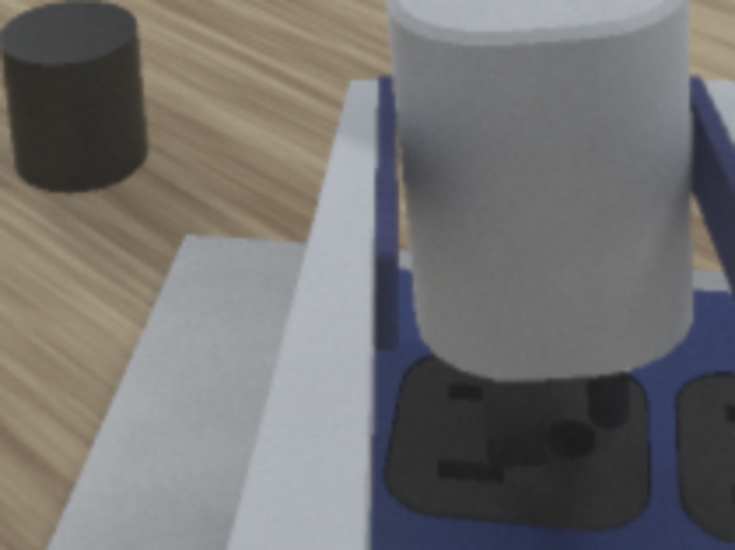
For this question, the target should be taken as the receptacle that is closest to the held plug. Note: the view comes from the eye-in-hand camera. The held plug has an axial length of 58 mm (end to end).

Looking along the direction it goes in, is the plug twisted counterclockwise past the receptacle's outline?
Yes.
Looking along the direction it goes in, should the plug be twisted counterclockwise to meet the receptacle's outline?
No.
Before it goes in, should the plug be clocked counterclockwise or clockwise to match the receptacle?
clockwise
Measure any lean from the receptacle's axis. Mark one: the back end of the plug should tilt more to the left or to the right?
right
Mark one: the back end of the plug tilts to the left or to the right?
left
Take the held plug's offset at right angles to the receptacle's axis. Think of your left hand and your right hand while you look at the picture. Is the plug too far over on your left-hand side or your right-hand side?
It's too far over on the right-hand side.
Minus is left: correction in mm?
-4.2 mm
